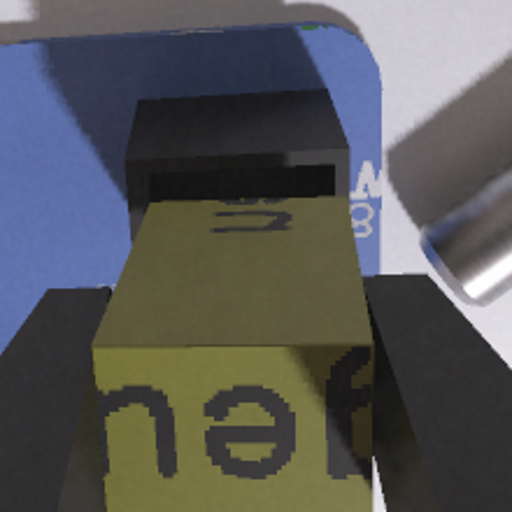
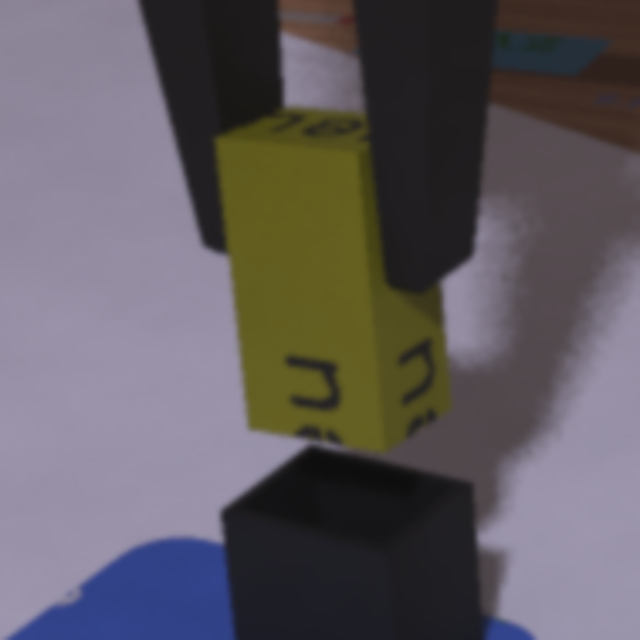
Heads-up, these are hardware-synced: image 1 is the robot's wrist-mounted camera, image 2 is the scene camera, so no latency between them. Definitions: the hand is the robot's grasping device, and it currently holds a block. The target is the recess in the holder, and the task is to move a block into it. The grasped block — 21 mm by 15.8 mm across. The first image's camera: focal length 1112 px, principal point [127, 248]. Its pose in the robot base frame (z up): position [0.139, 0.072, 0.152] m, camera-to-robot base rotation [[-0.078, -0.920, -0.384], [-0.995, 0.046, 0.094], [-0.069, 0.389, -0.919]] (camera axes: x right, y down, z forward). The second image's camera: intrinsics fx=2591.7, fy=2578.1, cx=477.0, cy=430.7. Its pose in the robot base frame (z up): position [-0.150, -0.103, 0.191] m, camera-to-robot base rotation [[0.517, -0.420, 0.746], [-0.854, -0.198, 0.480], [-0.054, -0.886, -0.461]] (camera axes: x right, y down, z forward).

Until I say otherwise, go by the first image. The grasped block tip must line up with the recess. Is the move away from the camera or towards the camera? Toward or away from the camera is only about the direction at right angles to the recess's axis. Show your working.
The first image: leading end at [250, 268], recess at [239, 237]
The second image: leading end at [350, 420], recess at [347, 496]
Let g be the gap along the axis, d the offset away from the first image's camera, and s the offset to the right in the first image
s ≈ 1.0 mm
In the first image it looks 3.4 mm out along the axis: 0.38 g + 0.92 d - 0.01 s = 3.4
In the second image it looks 9.8 mm out along the axis: 0.88 g - 0.4 d - 0.27 s = 9.8
Solving: g = 11.1 mm, d = -0.9 mm
So: Away

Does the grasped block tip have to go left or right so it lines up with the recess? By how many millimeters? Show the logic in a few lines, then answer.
Leading end at [250, 268], recess at [239, 237]
Gap along the axis ≈ 11.1 mm
Pushed straight in, it lands at [247, 230]
Its miss has a component of 8.2 px right
Scale that way ≈ 8.48 px/mm
Offset = 8.2 / 8.48 = 1.0 mm
So: Left, 1.0 mm

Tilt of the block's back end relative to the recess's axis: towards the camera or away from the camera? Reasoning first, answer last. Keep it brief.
If it were straight, the block would be seen about 24° from end-on
It's seen about 20° from end-on
Its back end leans 24 - 20 = 4° towards the camera, so its leading end points away from the camera
So: Towards

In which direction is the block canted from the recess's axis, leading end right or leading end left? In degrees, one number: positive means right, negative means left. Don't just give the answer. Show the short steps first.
Leading end at [250, 268]
30 mm back along its center line: [238, 389]
If it were straight, that would be at [262, 412]
The difference has a component of 21.7 px left
At about 11.93 px/mm, that's 21.7 / 11.93 = 1.8 mm
Its back end leans asin(1.8 / 30) = 3° that way, so its leading end points right
So: 3
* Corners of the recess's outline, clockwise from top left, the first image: [140, 173], [334, 163], [335, 298], [150, 306]
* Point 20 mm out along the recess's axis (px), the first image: [244, 311]
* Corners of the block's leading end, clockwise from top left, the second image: [247, 430], [318, 388], [452, 410], [384, 454]
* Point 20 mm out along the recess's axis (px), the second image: [334, 358]
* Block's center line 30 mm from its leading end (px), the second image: [328, 196]
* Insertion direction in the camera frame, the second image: [0.05, 0.89, 0.46]
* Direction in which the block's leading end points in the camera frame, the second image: [0.07, 0.92, 0.37]
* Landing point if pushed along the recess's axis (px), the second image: [356, 495]

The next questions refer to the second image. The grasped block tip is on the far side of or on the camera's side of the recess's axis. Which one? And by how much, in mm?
Far side, 0.1 mm
